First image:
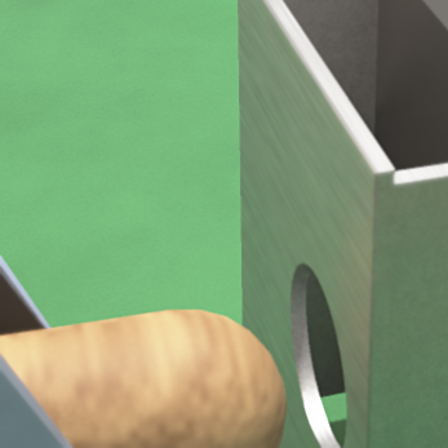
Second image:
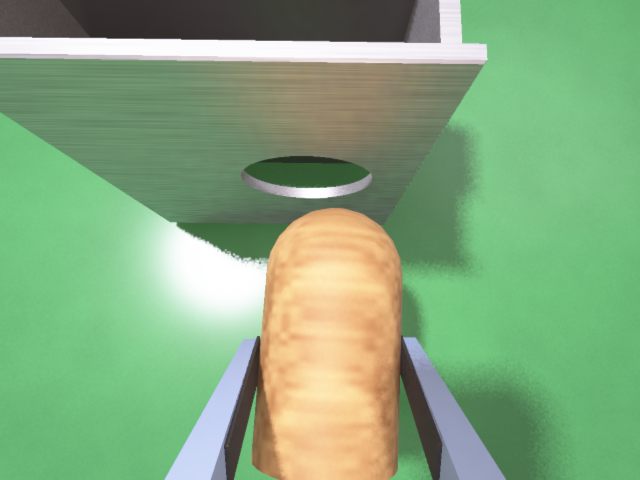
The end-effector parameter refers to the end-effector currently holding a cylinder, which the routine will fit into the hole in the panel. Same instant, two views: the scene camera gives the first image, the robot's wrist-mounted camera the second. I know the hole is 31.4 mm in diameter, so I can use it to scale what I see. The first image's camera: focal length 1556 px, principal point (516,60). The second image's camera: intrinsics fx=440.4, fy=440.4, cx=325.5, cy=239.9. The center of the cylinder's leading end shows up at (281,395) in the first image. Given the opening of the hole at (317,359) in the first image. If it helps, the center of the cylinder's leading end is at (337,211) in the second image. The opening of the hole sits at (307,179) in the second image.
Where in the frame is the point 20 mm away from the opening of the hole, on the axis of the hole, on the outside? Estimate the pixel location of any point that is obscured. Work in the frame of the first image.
(193,384)
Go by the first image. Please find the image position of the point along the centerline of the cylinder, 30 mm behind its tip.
(82,430)
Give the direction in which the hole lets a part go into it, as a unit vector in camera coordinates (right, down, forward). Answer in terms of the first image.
[0.92, -0.12, 0.38]
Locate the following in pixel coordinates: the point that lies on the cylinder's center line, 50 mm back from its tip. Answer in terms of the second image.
(325,435)
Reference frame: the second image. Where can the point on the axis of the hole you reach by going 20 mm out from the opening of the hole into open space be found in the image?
(305,262)
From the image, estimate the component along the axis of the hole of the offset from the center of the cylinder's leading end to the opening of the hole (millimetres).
8 mm
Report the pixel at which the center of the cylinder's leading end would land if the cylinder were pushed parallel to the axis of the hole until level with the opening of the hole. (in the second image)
(337,179)
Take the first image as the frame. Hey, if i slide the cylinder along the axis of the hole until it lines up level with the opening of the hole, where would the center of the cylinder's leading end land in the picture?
(330,385)
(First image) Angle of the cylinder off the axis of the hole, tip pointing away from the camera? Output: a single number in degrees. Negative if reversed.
-2
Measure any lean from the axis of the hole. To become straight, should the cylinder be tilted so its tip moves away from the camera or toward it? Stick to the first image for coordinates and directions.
It should be tilted so its tip moves away from the camera.
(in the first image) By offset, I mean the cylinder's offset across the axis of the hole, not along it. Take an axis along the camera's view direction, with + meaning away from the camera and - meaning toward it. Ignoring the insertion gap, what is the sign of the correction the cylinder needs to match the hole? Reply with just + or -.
+
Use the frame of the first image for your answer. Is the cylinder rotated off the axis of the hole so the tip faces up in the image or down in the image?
down
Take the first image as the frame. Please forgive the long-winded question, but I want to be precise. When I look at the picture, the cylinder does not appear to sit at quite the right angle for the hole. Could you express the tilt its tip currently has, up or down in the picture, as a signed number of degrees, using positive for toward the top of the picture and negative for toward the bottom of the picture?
-2°
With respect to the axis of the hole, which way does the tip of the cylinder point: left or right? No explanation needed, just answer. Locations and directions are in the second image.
right
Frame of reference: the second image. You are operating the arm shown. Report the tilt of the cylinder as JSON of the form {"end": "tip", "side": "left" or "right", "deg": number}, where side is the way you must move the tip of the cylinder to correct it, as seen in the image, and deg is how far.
{"end": "tip", "side": "left", "deg": 3}
